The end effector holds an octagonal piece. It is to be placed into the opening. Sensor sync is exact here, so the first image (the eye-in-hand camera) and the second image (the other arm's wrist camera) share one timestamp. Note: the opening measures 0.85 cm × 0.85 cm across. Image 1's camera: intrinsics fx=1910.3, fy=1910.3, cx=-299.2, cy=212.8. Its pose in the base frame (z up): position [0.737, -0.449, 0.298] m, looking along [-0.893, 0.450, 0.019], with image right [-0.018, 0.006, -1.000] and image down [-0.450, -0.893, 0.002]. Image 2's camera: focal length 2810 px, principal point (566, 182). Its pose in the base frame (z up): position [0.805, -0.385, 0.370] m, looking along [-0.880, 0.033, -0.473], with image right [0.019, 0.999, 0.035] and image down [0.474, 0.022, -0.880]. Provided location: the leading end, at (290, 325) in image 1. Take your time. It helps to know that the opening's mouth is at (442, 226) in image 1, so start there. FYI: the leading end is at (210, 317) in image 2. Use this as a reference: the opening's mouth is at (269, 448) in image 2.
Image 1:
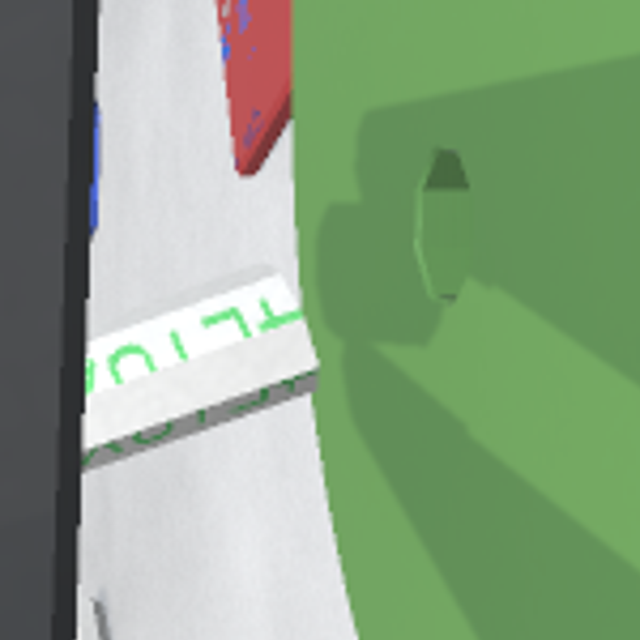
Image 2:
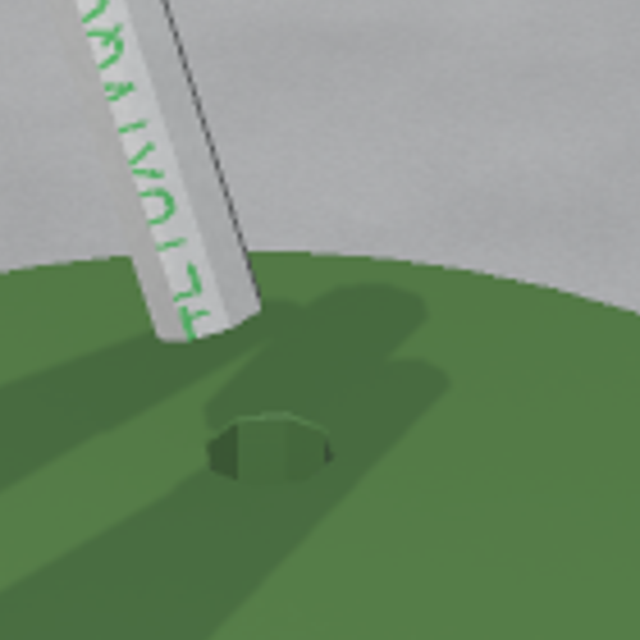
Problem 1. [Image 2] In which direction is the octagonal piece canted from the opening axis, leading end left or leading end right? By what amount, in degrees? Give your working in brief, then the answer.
Leading end at (210, 317)
20 mm back along its center line: (125, 55)
If it were straight, that would be at (203, 65)
The difference has a component of 79.1 px left
At about 14.71 px/mm, that's 79.1 / 14.71 = 5.4 mm
Its back end leans asin(5.4 / 20) = 16° that way, so its leading end points right
So: Right, 16°
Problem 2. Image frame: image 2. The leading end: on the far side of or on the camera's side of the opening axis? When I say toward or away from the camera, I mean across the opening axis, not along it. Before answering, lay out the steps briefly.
Image 2: leading end at (210, 317), opening at (269, 448)
Image 1: leading end at (290, 325), opening at (442, 226)
Let g be the gap along the axis, d the offset away from image 2's camera, and s the offset to the right in image 2
s ≈ -4.0 mm
In image 2 it looks 9.5 mm out along the axis: 0.83 g + 0.55 d + 0.01 s = 9.5
In image 1 it looks 5.8 mm across the axis (down is positive): 0.53 d - 0.85 s = 5.8
Solving: g = 8.5 mm, d = 4.5 mm
So: Far side
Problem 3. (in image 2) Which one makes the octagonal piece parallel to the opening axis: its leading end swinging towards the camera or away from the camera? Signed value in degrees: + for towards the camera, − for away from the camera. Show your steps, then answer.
If it were straight, the octagonal piece would be seen about 59° from end-on
It's seen about 72° from end-on
Its back end leans 72 - 59 = 13° away from the camera, so its leading end points towards the camera
So: -13
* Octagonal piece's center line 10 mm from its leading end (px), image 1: (129, 382)
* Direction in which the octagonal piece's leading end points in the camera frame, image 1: [0.94, -0.34, -0.05]
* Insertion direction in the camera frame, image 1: [1.00, 0.00, -0.02]
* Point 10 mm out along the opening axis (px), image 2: (267, 329)
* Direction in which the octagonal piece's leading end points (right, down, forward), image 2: [0.26, 0.92, 0.30]
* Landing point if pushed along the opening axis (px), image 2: (213, 415)
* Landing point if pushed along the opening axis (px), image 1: (432, 325)
